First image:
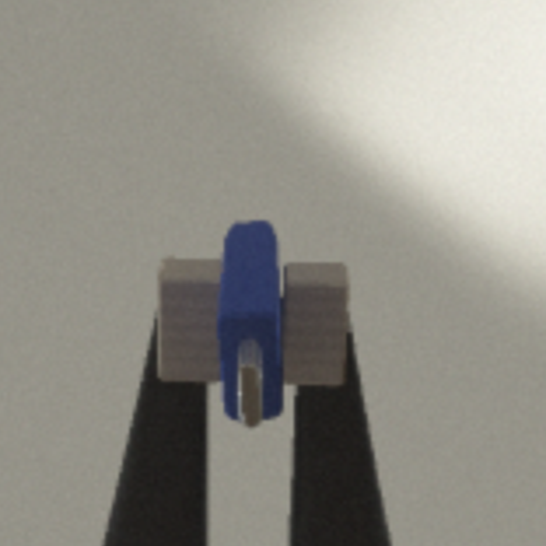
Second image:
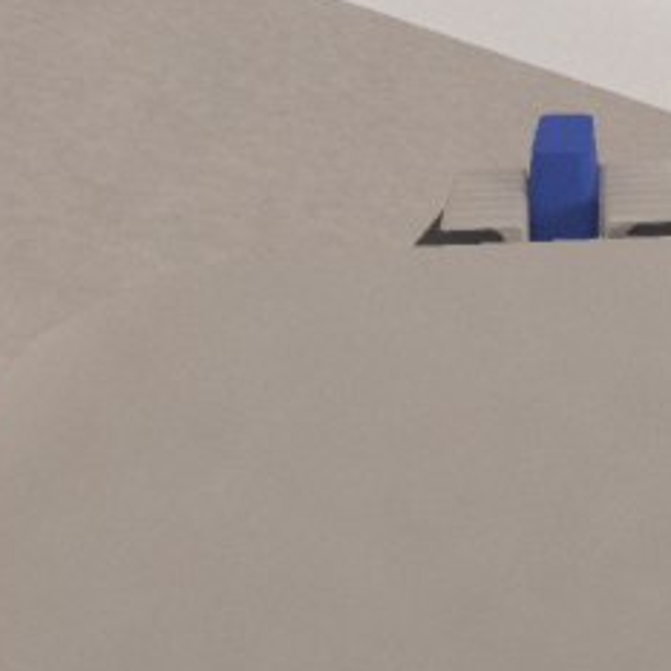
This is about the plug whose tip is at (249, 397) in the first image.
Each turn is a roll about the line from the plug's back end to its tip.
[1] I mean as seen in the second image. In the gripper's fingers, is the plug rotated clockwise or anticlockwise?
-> clockwise
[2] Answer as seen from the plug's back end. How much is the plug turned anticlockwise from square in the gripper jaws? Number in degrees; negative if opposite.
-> -5
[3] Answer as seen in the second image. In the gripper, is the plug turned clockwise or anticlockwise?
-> clockwise
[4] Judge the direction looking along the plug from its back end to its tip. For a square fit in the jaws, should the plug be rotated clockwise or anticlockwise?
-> anticlockwise
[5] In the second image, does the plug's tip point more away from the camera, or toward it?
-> away
